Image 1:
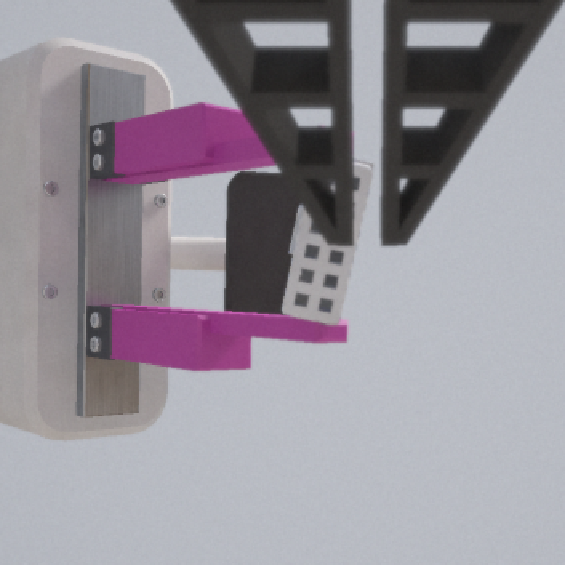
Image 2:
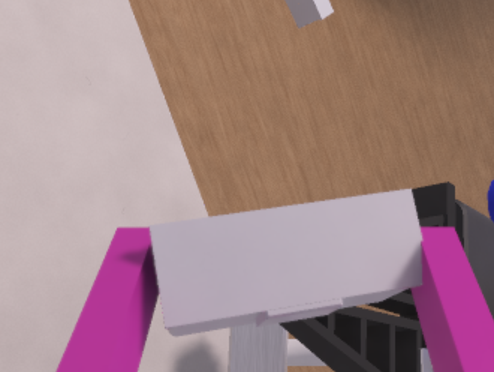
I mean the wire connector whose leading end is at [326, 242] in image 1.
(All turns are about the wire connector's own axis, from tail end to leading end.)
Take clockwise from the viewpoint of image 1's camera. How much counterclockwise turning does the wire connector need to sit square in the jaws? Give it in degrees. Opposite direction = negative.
11
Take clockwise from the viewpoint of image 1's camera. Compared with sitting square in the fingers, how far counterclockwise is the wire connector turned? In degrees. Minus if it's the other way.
-11
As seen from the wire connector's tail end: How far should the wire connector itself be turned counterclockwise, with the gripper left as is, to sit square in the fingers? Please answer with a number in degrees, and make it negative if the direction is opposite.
-11
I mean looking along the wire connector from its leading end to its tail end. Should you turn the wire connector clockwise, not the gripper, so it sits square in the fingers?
no
